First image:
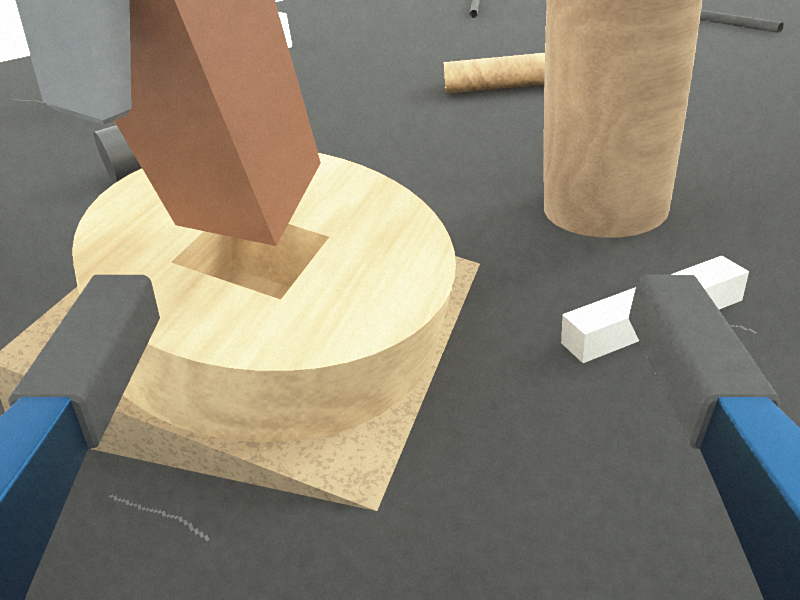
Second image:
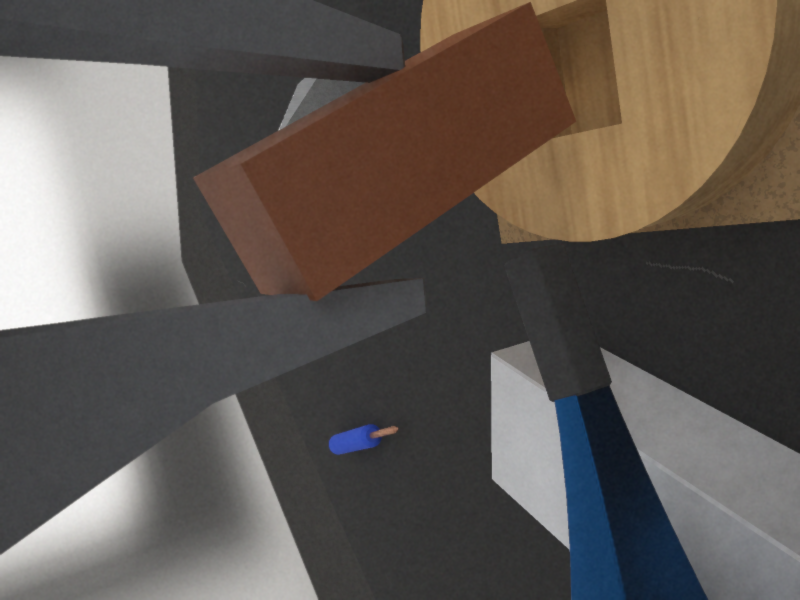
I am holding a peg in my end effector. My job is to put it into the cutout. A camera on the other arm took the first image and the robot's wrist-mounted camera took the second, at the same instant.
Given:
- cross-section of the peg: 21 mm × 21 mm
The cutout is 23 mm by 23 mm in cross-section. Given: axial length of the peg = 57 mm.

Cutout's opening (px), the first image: (254, 248)
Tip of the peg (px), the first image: (249, 193)
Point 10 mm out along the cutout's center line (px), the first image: (254, 206)
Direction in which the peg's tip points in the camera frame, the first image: [0.12, 0.56, 0.82]
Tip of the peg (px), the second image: (512, 76)
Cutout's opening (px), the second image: (560, 73)
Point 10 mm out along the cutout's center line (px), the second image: (526, 75)
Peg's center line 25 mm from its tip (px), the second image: (410, 138)
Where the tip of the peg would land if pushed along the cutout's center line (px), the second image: (554, 73)
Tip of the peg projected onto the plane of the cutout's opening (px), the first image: (249, 246)

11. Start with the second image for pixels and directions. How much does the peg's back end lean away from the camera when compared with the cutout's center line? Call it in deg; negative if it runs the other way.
5

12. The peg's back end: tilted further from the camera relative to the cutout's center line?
Yes

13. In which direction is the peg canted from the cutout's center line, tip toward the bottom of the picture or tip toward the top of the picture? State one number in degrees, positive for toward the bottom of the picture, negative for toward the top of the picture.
-21

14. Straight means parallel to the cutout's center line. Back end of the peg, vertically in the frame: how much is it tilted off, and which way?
21°, down

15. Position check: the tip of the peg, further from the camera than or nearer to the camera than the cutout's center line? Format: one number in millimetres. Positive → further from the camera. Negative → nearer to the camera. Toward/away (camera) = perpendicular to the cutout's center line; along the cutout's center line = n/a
1.2

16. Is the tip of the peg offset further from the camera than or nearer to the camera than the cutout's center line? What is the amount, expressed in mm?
1.2 mm further

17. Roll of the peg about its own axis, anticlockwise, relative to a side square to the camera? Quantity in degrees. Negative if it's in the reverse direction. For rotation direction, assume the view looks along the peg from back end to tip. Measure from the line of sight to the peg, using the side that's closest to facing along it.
-10

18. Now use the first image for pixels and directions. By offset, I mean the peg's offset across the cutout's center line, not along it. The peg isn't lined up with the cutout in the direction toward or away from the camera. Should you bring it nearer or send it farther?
Nearer

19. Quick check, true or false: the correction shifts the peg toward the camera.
True

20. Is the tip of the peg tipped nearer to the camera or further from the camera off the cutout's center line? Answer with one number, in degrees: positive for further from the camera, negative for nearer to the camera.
14

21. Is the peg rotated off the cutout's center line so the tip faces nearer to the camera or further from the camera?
Further

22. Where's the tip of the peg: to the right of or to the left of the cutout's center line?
Left
